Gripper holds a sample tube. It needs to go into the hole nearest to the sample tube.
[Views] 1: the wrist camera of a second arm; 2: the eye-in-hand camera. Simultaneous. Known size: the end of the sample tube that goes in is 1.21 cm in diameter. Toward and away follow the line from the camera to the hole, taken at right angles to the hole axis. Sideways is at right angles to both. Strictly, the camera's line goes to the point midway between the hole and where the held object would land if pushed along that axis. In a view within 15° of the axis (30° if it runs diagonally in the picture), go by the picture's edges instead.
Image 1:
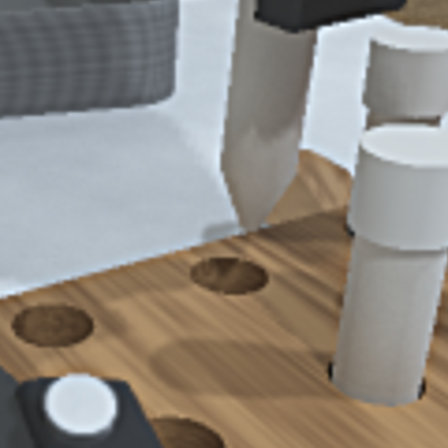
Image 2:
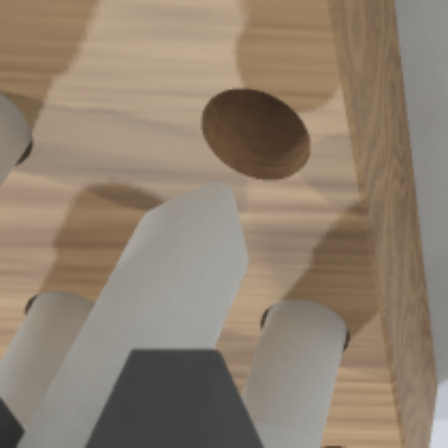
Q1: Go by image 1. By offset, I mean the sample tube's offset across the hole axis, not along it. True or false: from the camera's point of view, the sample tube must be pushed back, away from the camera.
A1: True

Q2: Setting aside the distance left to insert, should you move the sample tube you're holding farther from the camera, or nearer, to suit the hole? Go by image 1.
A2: Farther

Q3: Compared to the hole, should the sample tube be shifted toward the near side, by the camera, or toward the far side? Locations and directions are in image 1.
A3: Toward the far side, 1 mm.

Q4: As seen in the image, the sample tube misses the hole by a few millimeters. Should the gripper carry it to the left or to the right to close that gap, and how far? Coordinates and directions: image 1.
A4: To the left, 3 mm

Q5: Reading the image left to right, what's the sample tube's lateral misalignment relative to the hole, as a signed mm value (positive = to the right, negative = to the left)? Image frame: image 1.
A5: +3 mm
